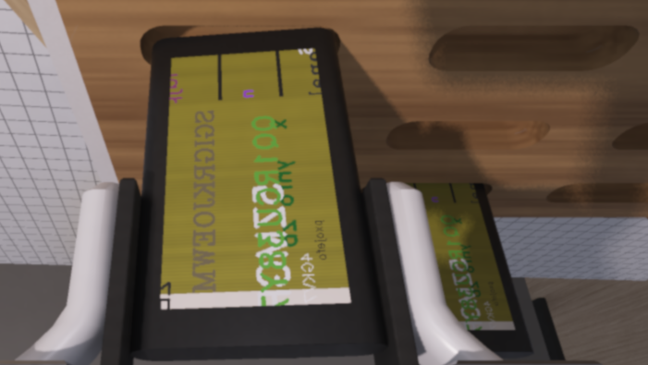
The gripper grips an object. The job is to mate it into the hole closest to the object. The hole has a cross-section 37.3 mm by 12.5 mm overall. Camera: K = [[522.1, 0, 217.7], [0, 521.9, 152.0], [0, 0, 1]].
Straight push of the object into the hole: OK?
No. Twist the object 5.0 degrees clockwise, as seen from its back end. Then slide it straight in.
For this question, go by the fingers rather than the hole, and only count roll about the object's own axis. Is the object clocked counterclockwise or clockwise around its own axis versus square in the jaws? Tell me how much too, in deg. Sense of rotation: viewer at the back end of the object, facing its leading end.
5.0 degrees counterclockwise
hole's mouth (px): (239, 49)
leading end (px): (242, 49)
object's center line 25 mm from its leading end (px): (248, 166)
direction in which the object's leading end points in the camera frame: [-0.01, -0.85, 0.52]
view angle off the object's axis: 47.6 degrees
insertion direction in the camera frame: [0.00, -0.85, 0.52]
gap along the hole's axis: 0.8 mm
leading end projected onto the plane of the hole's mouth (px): (242, 46)
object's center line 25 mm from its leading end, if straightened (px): (246, 165)
